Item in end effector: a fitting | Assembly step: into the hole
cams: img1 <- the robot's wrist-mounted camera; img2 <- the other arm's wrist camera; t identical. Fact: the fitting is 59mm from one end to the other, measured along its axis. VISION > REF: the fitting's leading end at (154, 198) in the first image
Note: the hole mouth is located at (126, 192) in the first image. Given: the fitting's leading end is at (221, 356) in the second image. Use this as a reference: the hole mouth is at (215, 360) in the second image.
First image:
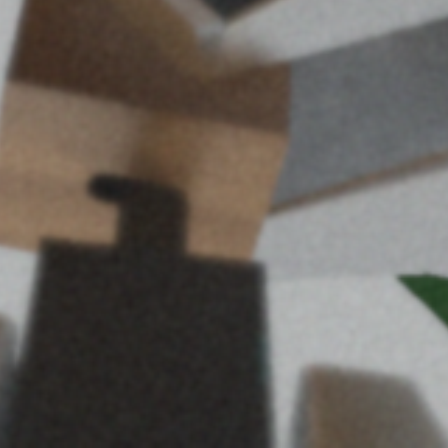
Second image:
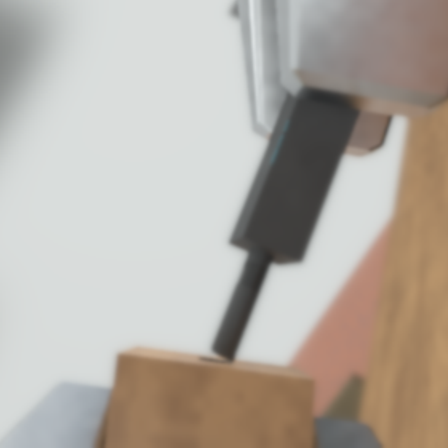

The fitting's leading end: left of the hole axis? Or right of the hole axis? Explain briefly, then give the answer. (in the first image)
Tip at (154, 198), hole at (126, 192)
Gap along the axis ≈ 0.4 mm
Pushed straight in, it lands at (154, 192)
Its miss has a component of 27.7 px right
Scale that way ≈ 18.87 px/mm
Offset = 27.7 / 18.87 = 1.5 mm
=> right

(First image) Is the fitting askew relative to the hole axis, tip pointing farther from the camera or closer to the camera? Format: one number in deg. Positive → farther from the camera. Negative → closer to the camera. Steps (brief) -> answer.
If it were straight, the fitting would be seen about 49° from end-on
It's seen about 32° from end-on
Its tail end leans 49 - 32 = 17° closer to the camera, so its tip points farther from the camera
=> 17

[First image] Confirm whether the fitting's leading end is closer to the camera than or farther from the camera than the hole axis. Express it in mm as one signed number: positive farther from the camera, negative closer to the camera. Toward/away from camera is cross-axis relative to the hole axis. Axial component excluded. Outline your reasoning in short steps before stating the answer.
The first image: tip at (154, 198), hole at (126, 192)
The second image: tip at (221, 356), hole at (215, 360)
Let g be the gap along the axis, d the offset away from the first image's camera, and s the offset to the right in the first image
s ≈ 1.5 mm
In the first image it looks 0.1 mm out along the axis: 0.75 g + 0.66 d - 0.01 s = 0.1
In the second image it looks 0.4 mm across the axis (right is positive): -1.0 d + 0.08 s = 0.4
Solving: g = 0.4 mm, d = -0.3 mm
=> -0.3
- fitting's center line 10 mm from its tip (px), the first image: (146, 316)
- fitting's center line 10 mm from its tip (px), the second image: (272, 224)
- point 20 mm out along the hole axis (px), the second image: (240, 92)
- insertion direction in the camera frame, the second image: [-0.12, 0.96, -0.27]
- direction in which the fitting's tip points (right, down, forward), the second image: [-0.40, 0.89, -0.22]
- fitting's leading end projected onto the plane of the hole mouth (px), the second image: (220, 362)

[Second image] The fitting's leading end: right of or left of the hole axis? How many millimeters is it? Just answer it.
0.4 mm right

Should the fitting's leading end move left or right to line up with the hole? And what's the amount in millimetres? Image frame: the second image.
0.4 mm left
